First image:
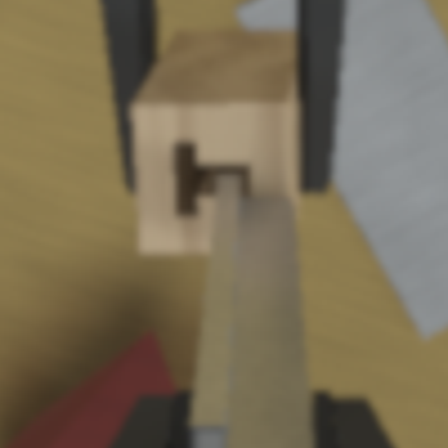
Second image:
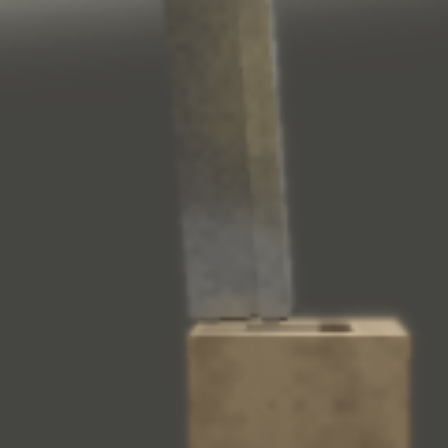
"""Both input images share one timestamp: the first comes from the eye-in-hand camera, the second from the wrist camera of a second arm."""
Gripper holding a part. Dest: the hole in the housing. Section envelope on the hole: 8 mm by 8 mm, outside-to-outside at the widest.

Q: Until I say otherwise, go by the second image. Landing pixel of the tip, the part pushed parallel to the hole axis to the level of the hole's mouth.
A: [241, 324]

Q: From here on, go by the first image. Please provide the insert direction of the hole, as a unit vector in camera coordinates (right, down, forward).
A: [0.06, -0.34, 0.94]

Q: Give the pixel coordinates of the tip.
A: [255, 211]

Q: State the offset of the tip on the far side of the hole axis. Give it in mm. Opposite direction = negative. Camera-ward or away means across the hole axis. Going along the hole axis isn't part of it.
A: 1.8

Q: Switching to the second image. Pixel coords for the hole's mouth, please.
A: [298, 327]

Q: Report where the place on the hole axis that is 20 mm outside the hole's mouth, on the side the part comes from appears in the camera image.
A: [298, 56]

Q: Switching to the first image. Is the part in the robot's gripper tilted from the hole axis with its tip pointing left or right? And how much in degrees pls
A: Left, 3°

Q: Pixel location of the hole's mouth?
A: [212, 179]

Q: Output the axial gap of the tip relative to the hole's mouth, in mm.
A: 0.5 mm

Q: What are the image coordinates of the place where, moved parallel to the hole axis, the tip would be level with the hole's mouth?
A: [256, 210]

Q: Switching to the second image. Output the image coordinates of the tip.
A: [241, 318]

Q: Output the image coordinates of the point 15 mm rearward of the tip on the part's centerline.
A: [227, 121]

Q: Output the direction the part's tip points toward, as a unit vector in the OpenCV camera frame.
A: [0.07, 0.97, 0.23]

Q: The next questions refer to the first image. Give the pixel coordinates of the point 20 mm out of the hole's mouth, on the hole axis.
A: [193, 234]

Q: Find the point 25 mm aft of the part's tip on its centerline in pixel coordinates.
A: [255, 270]
